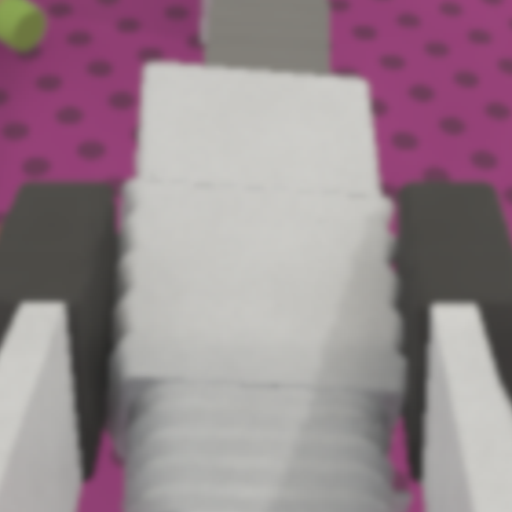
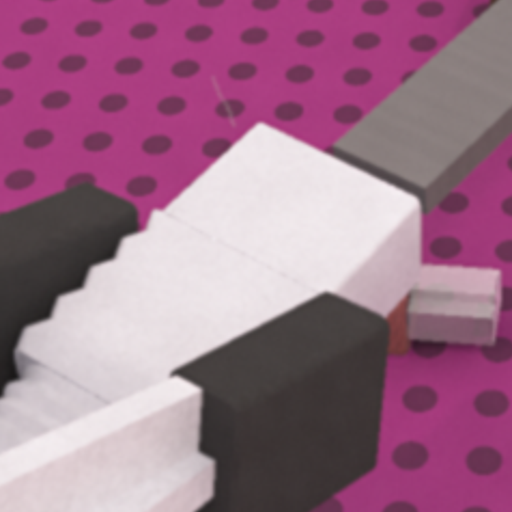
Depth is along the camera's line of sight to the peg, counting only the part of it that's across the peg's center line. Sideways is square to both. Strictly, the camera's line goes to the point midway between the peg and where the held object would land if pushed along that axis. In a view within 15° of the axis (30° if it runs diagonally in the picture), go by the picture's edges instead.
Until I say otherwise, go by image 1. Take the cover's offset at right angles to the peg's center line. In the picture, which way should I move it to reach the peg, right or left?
right
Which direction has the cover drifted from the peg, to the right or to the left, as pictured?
It has drifted to the left.
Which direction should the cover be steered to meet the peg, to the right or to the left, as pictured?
It should be steered to the right.
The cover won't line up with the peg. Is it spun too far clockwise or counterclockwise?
It's spun 4° too far clockwise.
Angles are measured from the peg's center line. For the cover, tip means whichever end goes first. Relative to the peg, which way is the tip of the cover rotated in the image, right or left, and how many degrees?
Left, 2 degrees
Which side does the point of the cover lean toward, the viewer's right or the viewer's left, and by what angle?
The viewer's left, 2°
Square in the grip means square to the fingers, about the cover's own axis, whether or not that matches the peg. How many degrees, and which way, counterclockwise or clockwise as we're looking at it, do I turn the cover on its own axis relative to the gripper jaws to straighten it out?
8 degrees counterclockwise
